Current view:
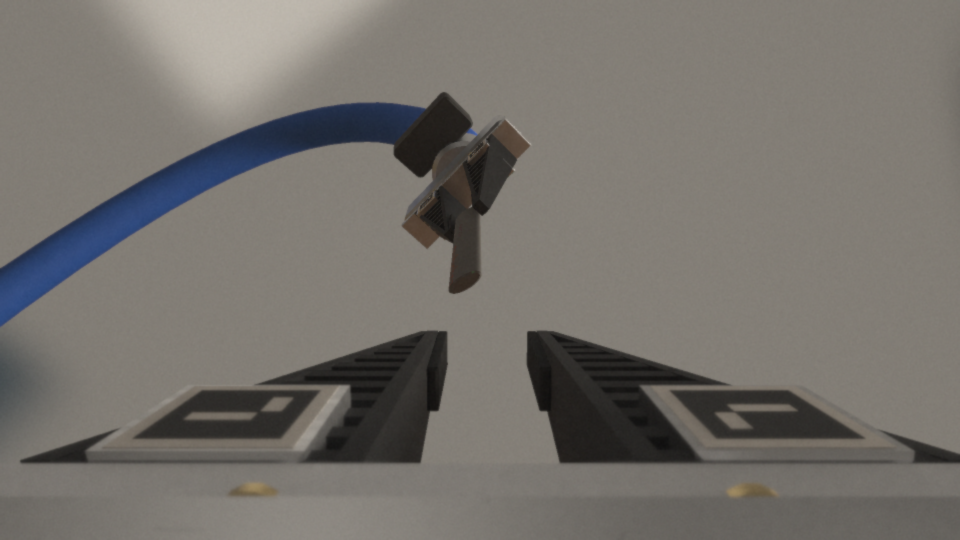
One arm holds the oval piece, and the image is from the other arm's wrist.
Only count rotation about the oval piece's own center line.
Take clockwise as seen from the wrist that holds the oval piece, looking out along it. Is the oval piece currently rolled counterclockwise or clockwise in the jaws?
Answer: counterclockwise

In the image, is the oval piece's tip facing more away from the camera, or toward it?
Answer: toward
